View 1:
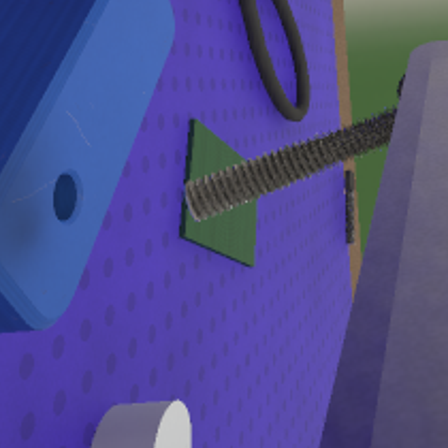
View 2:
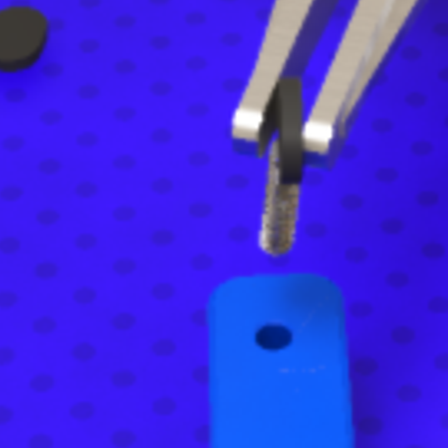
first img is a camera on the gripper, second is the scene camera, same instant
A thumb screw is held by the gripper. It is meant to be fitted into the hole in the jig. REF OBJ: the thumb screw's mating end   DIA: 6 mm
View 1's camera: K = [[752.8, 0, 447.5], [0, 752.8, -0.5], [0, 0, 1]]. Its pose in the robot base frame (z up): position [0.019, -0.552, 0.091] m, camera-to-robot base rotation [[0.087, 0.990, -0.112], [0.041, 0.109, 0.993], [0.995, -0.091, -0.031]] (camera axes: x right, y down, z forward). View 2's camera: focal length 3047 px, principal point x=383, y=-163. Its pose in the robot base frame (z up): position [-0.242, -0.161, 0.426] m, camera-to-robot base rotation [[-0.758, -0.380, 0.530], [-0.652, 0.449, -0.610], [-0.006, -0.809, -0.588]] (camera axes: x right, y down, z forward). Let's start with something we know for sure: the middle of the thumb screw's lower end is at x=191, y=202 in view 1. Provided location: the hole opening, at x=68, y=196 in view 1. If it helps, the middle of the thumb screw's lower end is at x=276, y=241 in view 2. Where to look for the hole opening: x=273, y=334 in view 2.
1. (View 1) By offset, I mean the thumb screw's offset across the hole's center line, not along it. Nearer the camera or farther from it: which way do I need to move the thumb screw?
Farther from it.
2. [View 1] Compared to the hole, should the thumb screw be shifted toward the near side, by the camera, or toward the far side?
Toward the far side, 3.4 mm.
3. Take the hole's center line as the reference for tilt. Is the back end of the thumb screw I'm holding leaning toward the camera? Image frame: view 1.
No.
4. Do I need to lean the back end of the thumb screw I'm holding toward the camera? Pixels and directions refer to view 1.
Yes.
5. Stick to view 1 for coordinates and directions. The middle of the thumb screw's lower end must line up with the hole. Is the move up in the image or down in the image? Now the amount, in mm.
2.2 mm up
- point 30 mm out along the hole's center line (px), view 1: x=272, y=179
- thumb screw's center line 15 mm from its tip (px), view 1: x=294, y=163
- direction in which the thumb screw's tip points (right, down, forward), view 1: [-0.93, 0.33, -0.17]
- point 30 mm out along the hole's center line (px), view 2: x=268, y=213
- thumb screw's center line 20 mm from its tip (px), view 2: x=283, y=185
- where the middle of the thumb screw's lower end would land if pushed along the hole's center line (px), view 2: x=279, y=319
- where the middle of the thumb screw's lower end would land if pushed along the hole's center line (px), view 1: x=55, y=213
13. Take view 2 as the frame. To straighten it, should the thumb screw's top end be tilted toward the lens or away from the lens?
Away from the lens, 17.8 degrees.
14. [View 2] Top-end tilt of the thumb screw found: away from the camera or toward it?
The top end is tilted 17.8° toward the camera.
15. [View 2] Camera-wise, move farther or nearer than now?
Nearer
